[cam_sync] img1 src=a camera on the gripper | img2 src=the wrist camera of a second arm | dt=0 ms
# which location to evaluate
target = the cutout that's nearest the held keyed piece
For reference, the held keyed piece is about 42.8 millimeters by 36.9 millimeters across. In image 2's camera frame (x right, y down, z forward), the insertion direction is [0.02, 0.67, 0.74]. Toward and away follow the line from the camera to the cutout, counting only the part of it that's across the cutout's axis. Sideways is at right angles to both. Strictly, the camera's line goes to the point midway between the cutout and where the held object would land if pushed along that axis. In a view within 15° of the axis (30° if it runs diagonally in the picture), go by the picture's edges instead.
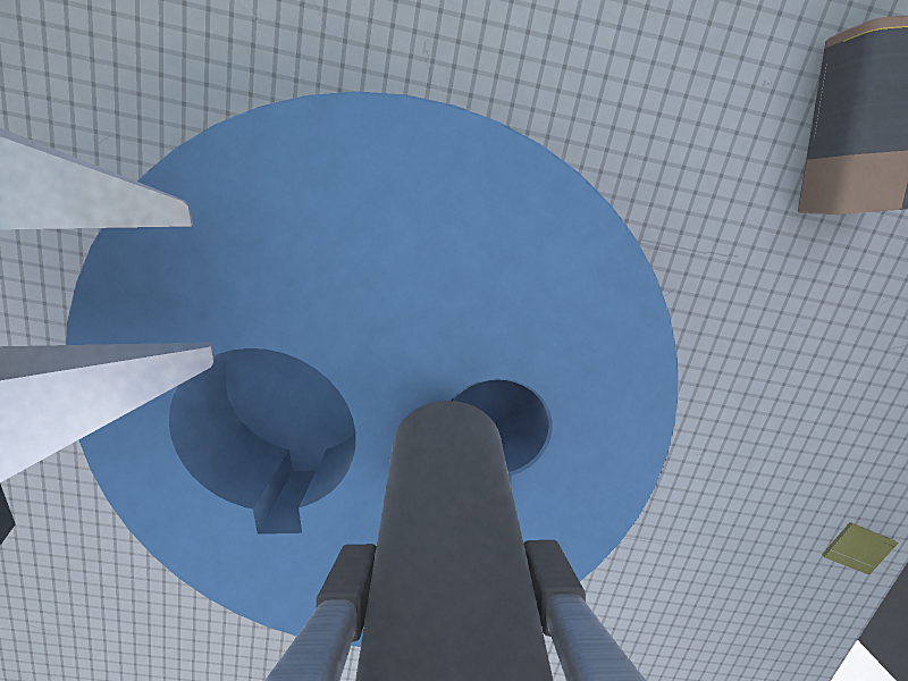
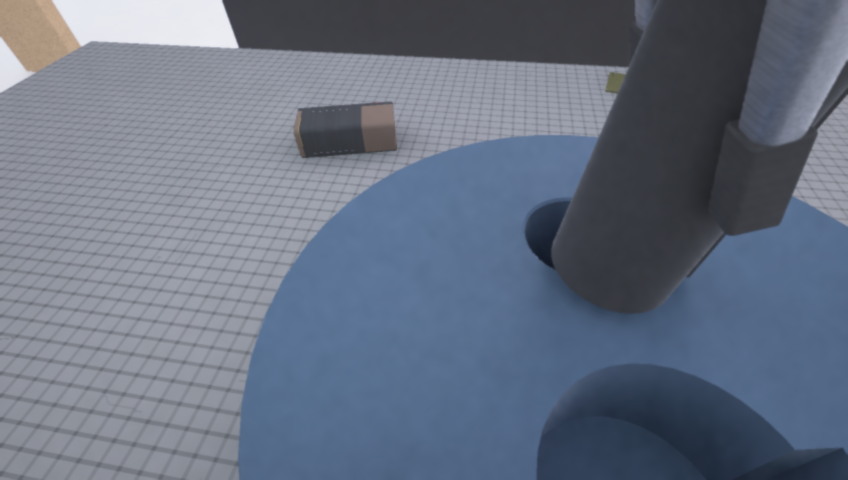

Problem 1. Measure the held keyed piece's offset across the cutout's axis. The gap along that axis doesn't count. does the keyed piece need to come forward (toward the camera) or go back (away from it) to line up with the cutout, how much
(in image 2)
back, 12.3 mm

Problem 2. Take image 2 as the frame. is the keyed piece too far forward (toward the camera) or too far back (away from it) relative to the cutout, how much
too far forward, 12.3 mm

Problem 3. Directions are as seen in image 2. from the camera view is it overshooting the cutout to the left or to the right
to the right

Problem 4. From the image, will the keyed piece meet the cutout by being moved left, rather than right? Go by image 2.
Yes

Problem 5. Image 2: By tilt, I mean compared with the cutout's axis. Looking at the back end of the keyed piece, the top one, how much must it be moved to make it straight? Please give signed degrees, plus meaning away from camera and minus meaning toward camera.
-3°

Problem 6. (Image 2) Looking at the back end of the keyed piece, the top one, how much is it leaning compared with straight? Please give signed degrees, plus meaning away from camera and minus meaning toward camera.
+3°

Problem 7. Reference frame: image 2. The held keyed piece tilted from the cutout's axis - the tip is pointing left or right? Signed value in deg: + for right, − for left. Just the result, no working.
-4
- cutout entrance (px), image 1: [496, 430]
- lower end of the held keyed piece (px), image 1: [447, 447]
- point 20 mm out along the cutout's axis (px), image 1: [503, 463]
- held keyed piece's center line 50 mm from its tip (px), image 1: [451, 580]
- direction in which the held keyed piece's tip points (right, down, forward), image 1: [-0.03, -0.40, 0.92]
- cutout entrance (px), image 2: [578, 234]
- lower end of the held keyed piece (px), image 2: [609, 264]
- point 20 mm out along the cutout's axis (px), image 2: [594, 190]
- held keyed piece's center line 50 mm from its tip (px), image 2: [696, 122]
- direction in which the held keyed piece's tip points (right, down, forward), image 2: [-0.07, 0.68, 0.73]
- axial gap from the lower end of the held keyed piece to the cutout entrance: 3.8 mm
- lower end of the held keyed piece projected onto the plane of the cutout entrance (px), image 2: [606, 271]
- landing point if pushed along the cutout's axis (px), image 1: [447, 441]
